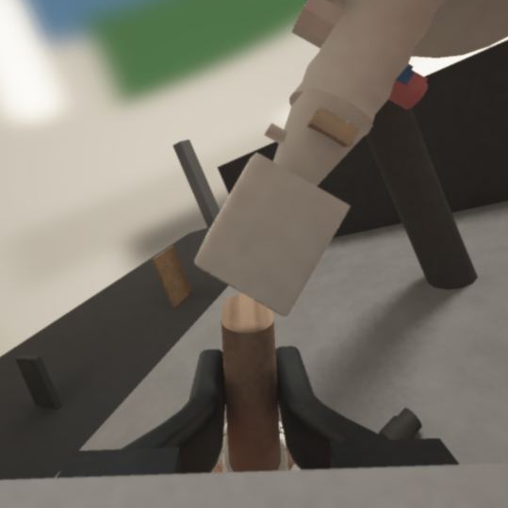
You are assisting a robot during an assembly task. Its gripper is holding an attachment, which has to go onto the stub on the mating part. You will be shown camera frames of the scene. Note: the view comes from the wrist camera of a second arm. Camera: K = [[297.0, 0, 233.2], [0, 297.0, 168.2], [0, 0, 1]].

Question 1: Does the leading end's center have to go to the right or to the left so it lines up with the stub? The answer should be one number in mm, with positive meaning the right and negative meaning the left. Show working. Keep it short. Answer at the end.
Leading end at (239, 267), stub at (247, 310)
Gap along the axis ≈ 16.4 mm
Pushed straight on, it lands at (243, 350)
Its miss has a component of 5.2 px to the left
Scale that way ≈ 4.5 px/mm
Offset = 5.2 / 4.5 = 1.2 mm
Answer: +1.2

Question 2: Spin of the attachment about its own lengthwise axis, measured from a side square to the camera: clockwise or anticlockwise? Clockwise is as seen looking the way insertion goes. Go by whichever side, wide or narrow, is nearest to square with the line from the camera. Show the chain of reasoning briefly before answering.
Across its leading end, its midline runs from (201, 245) to (277, 289)
Square to the camera, that would run from (202, 243) to (278, 292)
So it's rolled about 10° anticlockwise
Answer: anticlockwise

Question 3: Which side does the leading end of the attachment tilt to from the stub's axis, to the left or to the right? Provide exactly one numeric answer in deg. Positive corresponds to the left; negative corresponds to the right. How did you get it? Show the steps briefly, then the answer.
Leading end at (239, 267)
50 mm back along its center line: (367, 45)
If it were straight, that would be at (225, 8)
The difference has a component of 140.7 px to the right
At about 5.18 px/mm, that's 140.7 / 5.18 = 27.2 mm
Its back end leans asin(27.2 / 50) = 33° that way, so its leading end points to the left
Answer: +33

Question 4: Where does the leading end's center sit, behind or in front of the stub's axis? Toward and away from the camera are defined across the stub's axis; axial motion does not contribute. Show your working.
Leading end at (239, 267), stub at (247, 310)
Gap along the axis ≈ 16.4 mm
Pushed straight on, it lands at (243, 350)
Its miss has a component of 38.7 px toward the viewer
Scale that way ≈ 2.51 px/mm
Offset = 38.7 / 2.51 = 15.4 mm
Answer: in front

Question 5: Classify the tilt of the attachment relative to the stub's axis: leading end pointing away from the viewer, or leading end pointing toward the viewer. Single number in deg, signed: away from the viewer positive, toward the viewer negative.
-2

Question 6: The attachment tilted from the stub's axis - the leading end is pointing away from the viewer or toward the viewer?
toward

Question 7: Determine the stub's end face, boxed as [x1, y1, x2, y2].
[221, 293, 273, 332]

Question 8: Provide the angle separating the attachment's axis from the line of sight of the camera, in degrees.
75 deg

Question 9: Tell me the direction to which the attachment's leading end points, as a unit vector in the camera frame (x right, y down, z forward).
[-0.50, 0.87, 0.00]

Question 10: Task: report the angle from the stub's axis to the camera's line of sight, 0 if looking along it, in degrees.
63 deg
